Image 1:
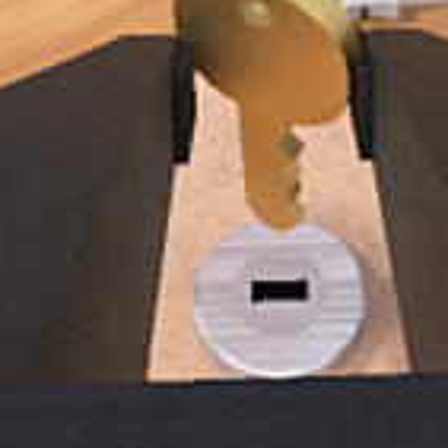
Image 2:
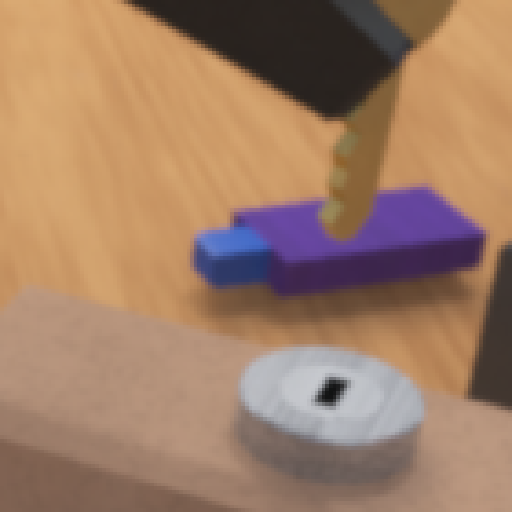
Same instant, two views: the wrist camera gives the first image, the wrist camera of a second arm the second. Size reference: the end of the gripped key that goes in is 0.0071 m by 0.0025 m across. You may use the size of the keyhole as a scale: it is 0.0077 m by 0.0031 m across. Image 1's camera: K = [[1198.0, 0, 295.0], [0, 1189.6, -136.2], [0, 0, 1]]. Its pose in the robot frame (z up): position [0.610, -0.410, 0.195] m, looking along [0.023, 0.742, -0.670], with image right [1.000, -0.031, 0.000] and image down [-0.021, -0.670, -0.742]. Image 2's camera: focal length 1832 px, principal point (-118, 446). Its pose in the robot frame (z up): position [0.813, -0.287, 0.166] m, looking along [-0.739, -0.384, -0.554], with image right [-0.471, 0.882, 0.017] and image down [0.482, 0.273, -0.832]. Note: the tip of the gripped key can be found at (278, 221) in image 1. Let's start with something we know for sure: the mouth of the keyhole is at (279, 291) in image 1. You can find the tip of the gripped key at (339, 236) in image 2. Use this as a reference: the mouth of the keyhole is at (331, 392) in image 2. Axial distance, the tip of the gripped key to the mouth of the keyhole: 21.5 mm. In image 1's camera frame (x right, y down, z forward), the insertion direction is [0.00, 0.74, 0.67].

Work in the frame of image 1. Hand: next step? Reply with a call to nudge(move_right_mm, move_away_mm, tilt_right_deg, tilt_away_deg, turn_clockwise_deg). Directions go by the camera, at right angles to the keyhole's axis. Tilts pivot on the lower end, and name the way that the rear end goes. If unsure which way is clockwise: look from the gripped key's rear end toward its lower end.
nudge(0.0, 2.3, 2, -2, -29)
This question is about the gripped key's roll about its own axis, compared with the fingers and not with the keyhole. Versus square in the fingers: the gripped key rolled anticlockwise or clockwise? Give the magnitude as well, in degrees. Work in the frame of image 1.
29 degrees clockwise
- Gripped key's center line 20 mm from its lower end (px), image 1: (271, 120)
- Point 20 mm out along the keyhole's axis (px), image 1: (278, 211)
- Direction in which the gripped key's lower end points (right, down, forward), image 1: [0.03, 0.76, 0.65]
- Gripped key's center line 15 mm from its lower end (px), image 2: (363, 121)
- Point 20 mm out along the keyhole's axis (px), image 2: (356, 252)
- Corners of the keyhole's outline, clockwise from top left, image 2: (328, 375), (351, 381), (334, 409), (310, 403)
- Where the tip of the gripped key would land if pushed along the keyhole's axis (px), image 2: (313, 387)
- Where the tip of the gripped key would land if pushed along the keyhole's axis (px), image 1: (279, 307)
